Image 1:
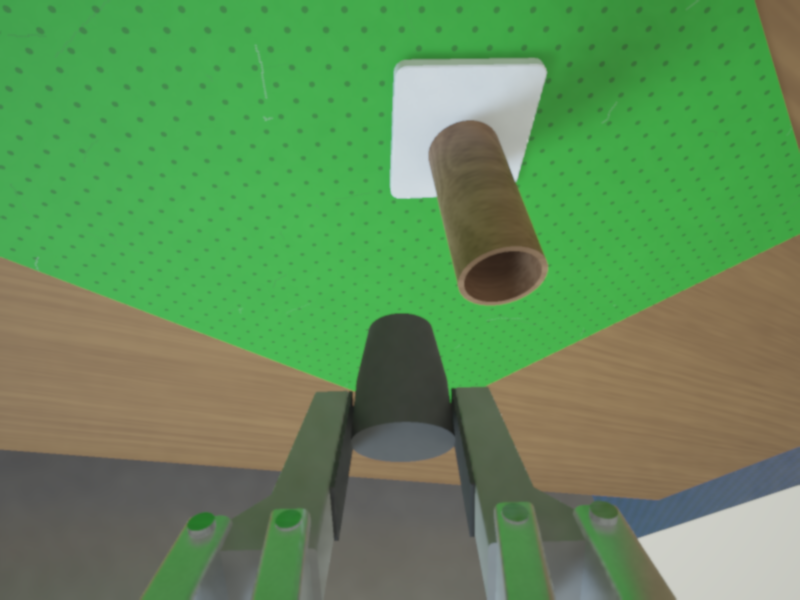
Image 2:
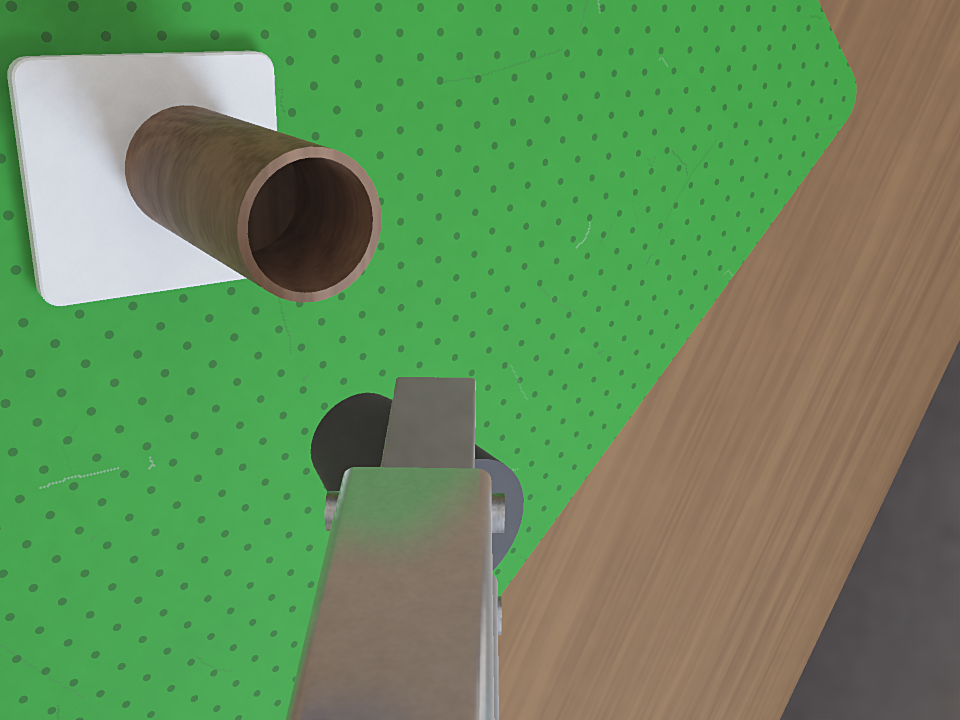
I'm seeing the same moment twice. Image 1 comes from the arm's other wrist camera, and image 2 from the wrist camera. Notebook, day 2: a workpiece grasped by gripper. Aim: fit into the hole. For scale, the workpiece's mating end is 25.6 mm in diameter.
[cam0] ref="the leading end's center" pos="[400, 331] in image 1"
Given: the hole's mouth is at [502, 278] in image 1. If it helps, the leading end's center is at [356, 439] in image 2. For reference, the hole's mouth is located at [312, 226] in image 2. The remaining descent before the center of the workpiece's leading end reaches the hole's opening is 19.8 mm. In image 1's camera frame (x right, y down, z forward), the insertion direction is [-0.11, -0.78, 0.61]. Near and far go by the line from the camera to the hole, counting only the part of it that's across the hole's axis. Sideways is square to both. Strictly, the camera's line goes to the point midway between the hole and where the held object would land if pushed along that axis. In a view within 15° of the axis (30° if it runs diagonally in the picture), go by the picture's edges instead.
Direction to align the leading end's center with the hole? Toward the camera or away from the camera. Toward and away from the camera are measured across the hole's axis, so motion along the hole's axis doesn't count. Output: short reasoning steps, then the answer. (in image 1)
Image 1: leading end at [400, 331], hole at [502, 278]
Image 2: leading end at [356, 439], hole at [312, 226]
Let g be the gap along the axis, d the offset away from image 1's camera, and s the offset to the right in image 1
s ≈ -35.1 mm
In image 1 it looks 6.4 mm out along the axis: 0.8 g + 0.6 d + 0.08 s = 6.4
In image 2 it looks 33.1 mm across the axis (down is positive): -0.69 d - 0.72 s = 33.1
Solving: g = 20.0 mm, d = -11.3 mm
=> away
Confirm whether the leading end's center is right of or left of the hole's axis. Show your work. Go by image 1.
Leading end at [400, 331], hole at [502, 278]
Gap along the axis ≈ 19.8 mm
Pushed straight in, it lands at [393, 281]
Its miss has a component of 107.1 px left
Scale that way ≈ 3.05 px/mm
Offset = 107.1 / 3.05 = 35.1 mm
=> left
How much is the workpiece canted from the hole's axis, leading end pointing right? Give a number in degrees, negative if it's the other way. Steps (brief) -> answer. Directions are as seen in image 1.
Leading end at [400, 331]
30 mm back along its center line: [402, 426]
If it were straight, that would be at [413, 425]
The difference has a component of 10.5 px left
At about 3.76 px/mm, that's 10.5 / 3.76 = 2.8 mm
Its rear end leans asin(2.8 / 30) = 5° that way, so its leading end points right
=> 5
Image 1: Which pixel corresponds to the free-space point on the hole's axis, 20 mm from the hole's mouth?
[518, 327]
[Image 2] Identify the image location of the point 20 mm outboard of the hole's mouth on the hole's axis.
[362, 249]
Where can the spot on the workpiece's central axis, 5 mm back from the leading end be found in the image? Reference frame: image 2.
[369, 451]
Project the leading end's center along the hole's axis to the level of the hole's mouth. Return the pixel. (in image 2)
[311, 404]
